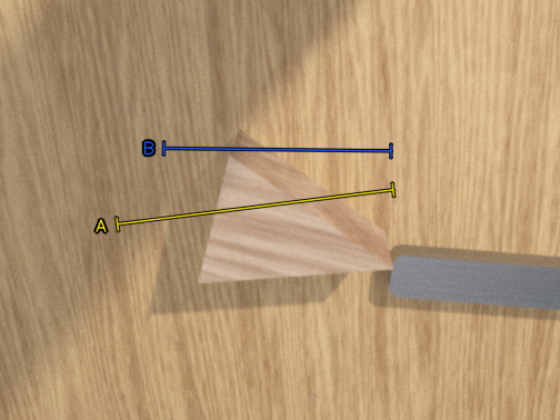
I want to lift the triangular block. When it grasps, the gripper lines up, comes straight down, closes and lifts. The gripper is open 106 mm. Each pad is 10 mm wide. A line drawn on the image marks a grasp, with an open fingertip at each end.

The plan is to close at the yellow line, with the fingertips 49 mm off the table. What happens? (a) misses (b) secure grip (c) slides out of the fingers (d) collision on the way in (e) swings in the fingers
a
